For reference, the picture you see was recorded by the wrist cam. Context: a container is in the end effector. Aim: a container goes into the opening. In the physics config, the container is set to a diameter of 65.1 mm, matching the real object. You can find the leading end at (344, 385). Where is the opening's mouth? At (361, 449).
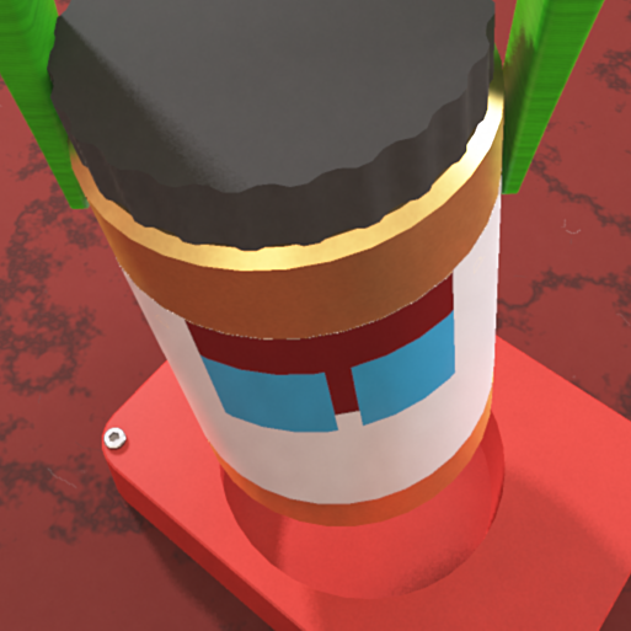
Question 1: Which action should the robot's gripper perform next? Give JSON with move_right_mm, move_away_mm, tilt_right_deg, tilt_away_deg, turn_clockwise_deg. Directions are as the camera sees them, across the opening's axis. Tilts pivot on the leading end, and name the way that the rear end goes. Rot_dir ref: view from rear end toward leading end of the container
{"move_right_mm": 5.7, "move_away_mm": -0.3, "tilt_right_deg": 8, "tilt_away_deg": 0, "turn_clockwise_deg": 0}
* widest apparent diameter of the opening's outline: 288 px
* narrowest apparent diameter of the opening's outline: 270 px
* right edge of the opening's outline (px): (504, 470)
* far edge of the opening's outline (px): (375, 326)
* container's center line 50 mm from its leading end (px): (317, 259)
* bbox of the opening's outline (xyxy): [219, 324, 503, 598]
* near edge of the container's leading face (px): (327, 519)
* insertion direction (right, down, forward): [0.00, 0.62, 0.79]
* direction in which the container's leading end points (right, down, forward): [0.14, 0.63, 0.77]
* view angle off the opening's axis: 23.2 degrees
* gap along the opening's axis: 33.0 mm
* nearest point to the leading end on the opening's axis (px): (370, 389)
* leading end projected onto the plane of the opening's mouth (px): (338, 444)
